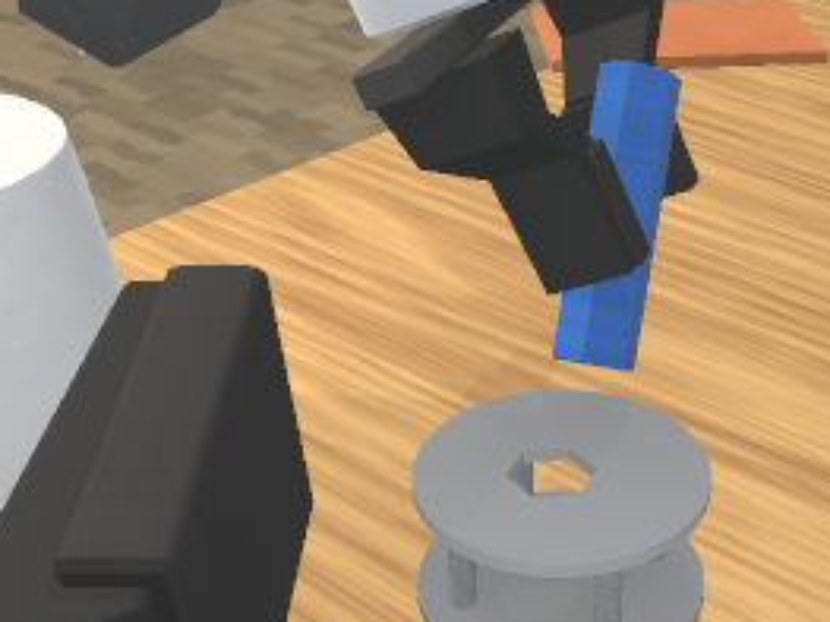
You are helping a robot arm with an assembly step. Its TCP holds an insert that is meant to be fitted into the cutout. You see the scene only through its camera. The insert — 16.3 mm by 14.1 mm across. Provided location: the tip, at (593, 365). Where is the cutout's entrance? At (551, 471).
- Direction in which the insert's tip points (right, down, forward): [-0.16, 0.99, -0.02]
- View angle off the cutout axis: 54 degrees
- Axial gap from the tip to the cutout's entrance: 12.4 mm
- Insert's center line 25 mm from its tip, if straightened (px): (595, 246)
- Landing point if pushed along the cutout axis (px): (591, 420)

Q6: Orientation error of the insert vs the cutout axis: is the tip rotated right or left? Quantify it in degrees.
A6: 9 degrees left

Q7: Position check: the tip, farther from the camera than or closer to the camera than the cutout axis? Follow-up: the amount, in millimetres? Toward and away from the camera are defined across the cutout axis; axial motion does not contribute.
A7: 17.0 mm farther

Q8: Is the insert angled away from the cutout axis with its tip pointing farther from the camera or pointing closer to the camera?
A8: Closer

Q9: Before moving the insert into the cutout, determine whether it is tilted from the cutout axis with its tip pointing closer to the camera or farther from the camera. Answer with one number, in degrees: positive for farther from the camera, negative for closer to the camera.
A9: -30

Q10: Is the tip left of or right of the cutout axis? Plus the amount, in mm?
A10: 7.5 mm right

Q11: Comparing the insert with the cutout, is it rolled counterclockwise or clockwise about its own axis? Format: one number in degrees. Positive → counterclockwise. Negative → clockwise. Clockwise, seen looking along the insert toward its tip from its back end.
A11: +3
